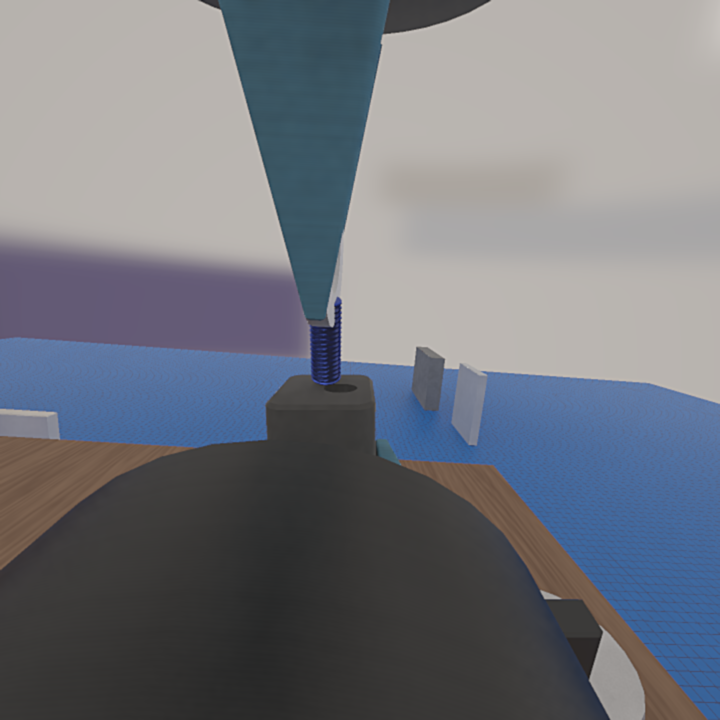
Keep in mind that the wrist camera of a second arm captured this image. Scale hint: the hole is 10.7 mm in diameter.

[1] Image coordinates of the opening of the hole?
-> (340, 388)
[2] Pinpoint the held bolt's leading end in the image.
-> (326, 377)
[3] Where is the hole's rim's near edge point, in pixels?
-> (341, 392)
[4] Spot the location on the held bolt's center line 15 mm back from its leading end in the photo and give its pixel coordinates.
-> (325, 336)
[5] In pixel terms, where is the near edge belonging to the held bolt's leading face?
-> (325, 385)
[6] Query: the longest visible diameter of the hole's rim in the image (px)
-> 33
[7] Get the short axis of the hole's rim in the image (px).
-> 9
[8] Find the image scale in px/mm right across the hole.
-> 3.1
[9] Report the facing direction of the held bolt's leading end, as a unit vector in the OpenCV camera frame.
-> [-0.04, 0.88, 0.48]
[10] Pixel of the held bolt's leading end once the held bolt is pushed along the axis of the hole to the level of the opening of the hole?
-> (326, 384)
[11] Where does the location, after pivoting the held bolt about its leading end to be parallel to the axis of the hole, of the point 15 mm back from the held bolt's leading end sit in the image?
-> (325, 332)
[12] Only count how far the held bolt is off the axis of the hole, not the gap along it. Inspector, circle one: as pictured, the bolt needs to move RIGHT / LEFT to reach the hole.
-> Right
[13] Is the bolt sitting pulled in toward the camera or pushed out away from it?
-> Pushed out away from the camera, 4.6 mm.
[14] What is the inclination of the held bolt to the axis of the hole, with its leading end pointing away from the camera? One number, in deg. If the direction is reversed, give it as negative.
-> +18
